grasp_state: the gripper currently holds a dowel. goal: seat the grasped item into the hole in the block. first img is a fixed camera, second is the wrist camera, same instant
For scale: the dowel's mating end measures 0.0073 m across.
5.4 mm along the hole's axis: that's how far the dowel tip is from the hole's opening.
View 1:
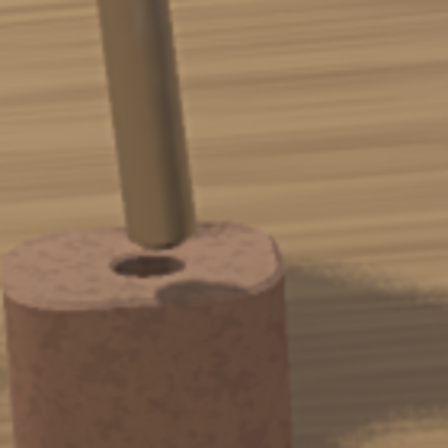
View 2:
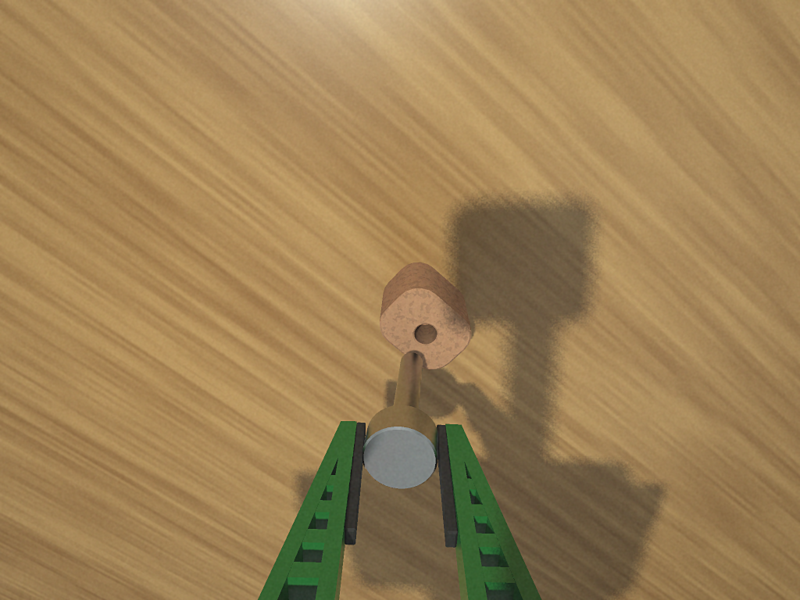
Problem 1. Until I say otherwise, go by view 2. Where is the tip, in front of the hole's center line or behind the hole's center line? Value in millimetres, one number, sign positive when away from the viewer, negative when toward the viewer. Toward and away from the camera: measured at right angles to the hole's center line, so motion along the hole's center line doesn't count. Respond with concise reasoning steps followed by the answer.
View 2: tip at (411, 360), hole at (425, 334)
View 1: tip at (163, 241), hole at (149, 263)
Let g be the gap along the axis, d the offset away from view 2's camera, and s the offset to the right in view 2
s ≈ -4.8 mm
In view 2 it looks 8.5 mm out along the axis: 0.46 g + 0.89 d + 0.02 s = 8.5
In view 1 it looks 2.3 mm out along the axis: 0.94 g - 0.24 d + 0.25 s = 2.3
Solving: g = 5.5 mm, d = 6.8 mm
Answer: 6.8

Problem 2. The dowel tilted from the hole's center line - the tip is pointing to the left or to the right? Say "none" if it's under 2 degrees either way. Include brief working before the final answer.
Tip at (411, 360)
50 mm back along its center line: (399, 457)
If it were straight, that would be at (411, 461)
The difference has a component of 11.6 px to the left
At about 4.0 px/mm, that's 11.6 / 4.0 = 2.9 mm
Its rear end leans asin(2.9 / 50) = 3° that way, so its tip points to the right
Answer: right

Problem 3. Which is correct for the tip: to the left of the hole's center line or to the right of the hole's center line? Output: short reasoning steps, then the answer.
Tip at (411, 360), hole at (425, 334)
Gap along the axis ≈ 5.4 mm
Pushed straight in, it lands at (411, 352)
Its miss has a component of 14.1 px to the left
Scale that way ≈ 2.95 px/mm
Offset = 14.1 / 2.95 = 4.8 mm
Answer: left

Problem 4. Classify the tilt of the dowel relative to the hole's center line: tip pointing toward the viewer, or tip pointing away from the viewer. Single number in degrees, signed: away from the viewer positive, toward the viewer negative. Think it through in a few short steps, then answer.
If it were straight, the dowel would be seen about 30° from end-on
It's seen about 29° from end-on
Its rear end leans 30 - 29 = 1° toward the viewer, so its tip points away from the viewer
Answer: 1
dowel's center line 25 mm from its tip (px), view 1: (134, 16)
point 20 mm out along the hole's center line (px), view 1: (138, 86)
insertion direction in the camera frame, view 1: [0.12, 0.94, 0.31]
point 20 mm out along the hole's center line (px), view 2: (427, 365)
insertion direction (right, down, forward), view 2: [0.02, -0.40, 0.92]
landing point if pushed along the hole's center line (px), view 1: (166, 289)
